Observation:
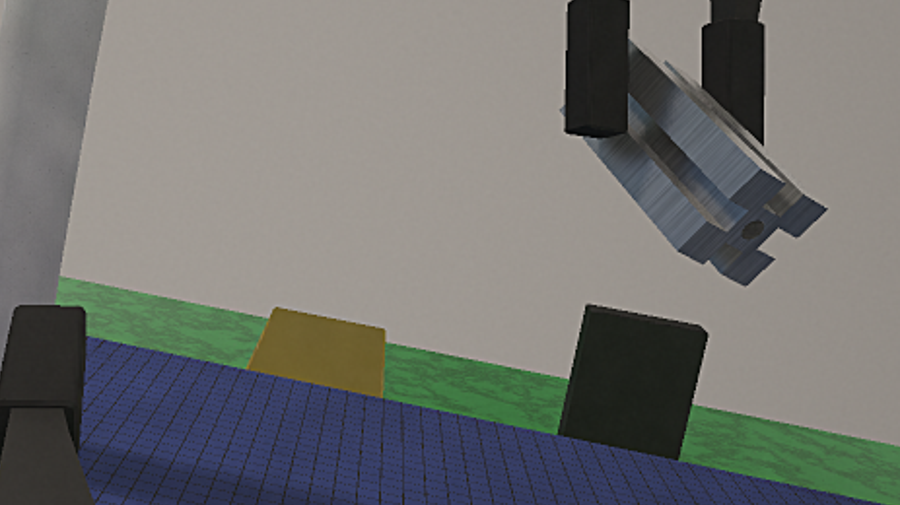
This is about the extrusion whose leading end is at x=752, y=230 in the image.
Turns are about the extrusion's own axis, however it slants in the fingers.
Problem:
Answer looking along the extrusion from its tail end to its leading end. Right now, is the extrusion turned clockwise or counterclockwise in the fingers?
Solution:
Counterclockwise
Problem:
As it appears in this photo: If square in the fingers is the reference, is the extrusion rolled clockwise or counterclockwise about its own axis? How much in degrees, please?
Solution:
18° clockwise
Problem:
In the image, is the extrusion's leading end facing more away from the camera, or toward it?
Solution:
Toward
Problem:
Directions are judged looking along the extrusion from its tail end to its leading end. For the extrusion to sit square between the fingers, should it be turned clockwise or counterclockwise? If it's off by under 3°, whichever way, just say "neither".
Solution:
Clockwise
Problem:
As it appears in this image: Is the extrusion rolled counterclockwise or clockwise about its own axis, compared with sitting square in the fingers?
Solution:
Clockwise
